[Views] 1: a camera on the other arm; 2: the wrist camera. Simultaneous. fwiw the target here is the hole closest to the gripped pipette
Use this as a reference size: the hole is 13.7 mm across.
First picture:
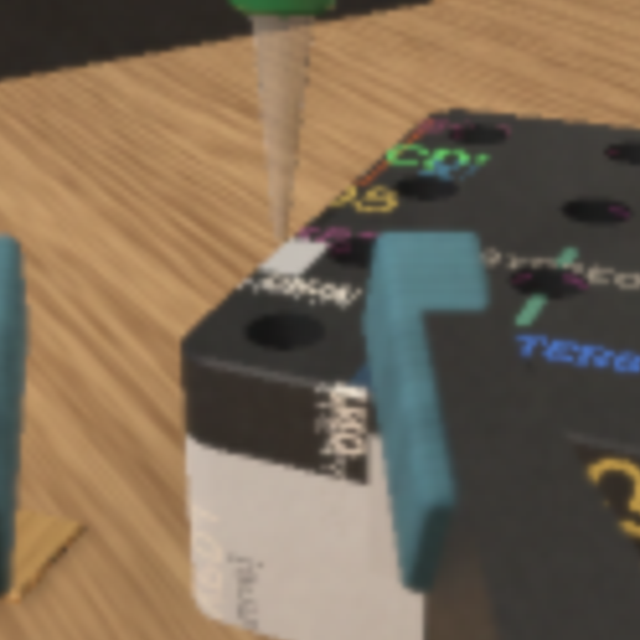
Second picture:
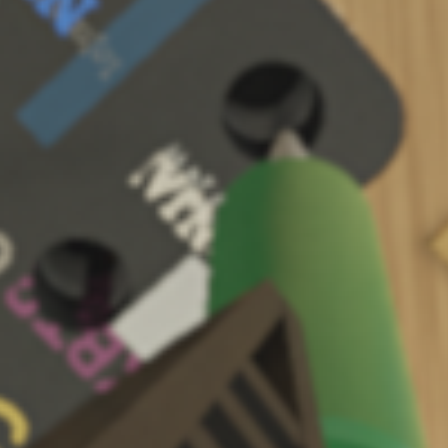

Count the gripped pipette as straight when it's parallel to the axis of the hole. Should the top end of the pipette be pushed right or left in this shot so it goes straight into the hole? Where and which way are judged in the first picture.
Left.

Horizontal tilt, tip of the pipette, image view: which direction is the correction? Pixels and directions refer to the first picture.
Right

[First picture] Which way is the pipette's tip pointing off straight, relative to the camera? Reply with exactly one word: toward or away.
toward

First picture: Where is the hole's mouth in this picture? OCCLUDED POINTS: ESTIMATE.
(285, 330)

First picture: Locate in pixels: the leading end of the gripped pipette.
(280, 238)

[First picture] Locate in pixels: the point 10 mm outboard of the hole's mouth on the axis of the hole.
(283, 276)

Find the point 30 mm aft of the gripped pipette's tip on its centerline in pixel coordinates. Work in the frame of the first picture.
(282, 57)

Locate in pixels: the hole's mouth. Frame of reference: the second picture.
(273, 113)

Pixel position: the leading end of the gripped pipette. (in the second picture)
(286, 140)

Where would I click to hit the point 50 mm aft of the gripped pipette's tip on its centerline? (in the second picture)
(296, 275)

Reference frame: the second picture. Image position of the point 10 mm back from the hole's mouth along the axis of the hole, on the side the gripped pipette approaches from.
(279, 128)

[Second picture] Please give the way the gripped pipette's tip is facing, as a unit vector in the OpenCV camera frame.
[-0.04, -0.43, 0.90]

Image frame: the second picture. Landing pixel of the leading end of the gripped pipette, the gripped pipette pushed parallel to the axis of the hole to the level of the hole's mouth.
(276, 113)

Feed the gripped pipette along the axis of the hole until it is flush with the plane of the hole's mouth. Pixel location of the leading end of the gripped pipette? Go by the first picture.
(282, 331)

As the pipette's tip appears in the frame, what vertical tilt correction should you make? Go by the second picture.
Tip tilted down

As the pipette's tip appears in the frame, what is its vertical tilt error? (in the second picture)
Tip tilted up
